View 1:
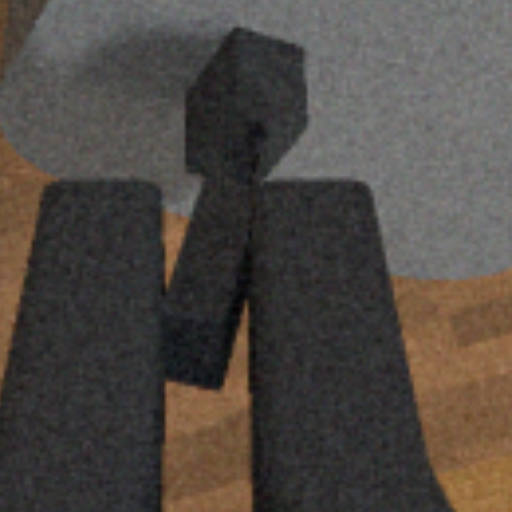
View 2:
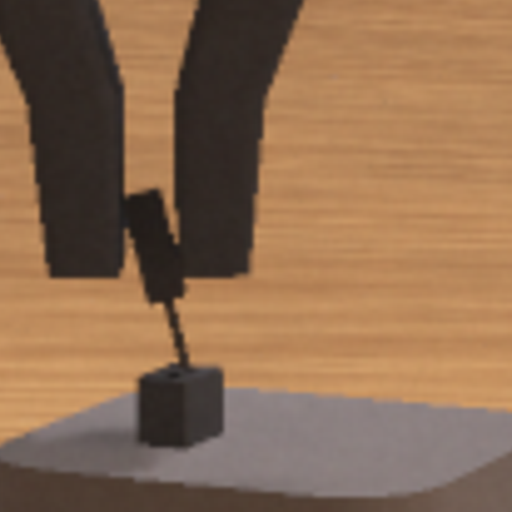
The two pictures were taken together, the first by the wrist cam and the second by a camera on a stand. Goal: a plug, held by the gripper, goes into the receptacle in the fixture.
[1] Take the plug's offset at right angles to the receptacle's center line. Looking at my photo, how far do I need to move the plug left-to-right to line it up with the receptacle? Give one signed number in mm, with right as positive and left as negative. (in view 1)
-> -0.7 mm
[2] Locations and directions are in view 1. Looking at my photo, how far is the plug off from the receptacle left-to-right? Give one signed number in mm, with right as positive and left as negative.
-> +0.7 mm
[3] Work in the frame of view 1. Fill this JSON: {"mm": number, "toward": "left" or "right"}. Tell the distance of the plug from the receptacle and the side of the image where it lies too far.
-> {"mm": 0.7, "toward": "right"}
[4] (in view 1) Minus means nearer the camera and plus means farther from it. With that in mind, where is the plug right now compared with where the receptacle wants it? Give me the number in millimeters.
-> -1.4 mm
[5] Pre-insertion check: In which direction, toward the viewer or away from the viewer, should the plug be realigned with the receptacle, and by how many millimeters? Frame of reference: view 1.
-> Away from the viewer, 1.4 mm
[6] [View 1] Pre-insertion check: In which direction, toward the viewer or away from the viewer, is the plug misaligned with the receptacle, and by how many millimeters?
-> Toward the viewer, 1.4 mm
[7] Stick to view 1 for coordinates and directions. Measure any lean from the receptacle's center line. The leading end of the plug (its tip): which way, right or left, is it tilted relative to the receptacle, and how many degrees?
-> Right, 14°
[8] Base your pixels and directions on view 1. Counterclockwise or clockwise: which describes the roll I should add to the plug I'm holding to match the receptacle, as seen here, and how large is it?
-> Clockwise, 26°.
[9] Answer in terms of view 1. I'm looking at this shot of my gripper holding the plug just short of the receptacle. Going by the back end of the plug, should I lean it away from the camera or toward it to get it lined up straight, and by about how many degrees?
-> Away from the camera, 8°
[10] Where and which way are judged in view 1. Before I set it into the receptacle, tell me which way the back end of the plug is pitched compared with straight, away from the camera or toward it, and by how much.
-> Toward the camera by 8°
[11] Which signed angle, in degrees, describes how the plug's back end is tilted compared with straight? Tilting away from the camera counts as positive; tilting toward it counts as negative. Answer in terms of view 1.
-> -8°
